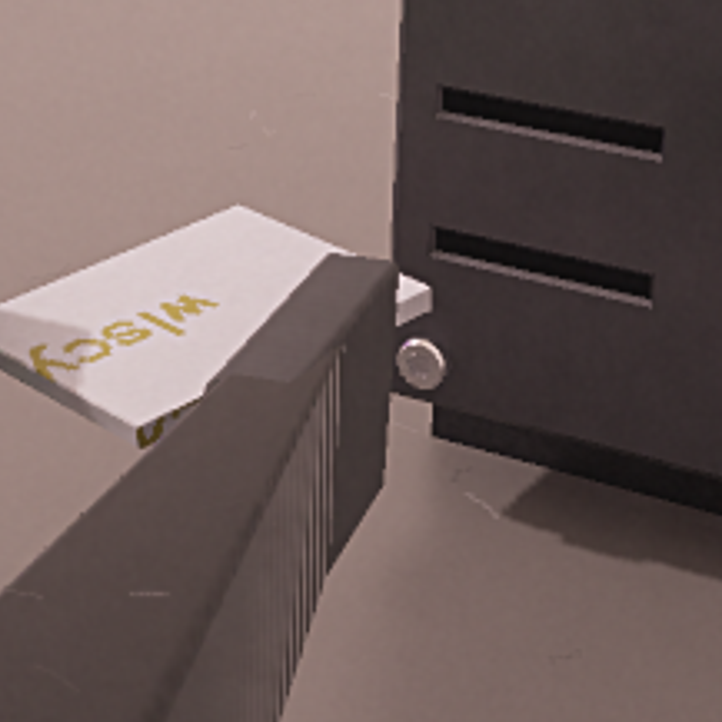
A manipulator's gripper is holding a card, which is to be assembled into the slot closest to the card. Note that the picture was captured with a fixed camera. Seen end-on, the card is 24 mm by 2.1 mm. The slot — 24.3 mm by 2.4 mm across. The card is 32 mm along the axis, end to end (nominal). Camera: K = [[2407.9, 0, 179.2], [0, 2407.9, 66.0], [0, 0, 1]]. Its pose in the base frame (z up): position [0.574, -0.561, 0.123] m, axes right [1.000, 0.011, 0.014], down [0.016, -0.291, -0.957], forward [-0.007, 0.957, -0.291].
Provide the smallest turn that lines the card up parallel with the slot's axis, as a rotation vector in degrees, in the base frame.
[-5, 3, 17]

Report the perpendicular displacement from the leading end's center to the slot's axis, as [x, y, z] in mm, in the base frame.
[0.1, 0.0, -0.1]

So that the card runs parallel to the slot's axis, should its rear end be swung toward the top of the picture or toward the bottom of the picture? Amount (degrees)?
Up, 6°

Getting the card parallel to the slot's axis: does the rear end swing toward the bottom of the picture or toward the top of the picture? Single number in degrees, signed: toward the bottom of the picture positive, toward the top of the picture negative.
-6

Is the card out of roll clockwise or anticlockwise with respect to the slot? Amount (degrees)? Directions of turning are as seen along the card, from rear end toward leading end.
0°
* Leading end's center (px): (332, 254)
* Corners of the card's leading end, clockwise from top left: (240, 204), (432, 286), (432, 308), (241, 225)
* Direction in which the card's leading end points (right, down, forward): [0.76, -0.28, 0.59]
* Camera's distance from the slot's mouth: 24.9 cm
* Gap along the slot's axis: 45 mm
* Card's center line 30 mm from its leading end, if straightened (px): (144, 372)
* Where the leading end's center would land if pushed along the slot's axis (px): (546, 121)
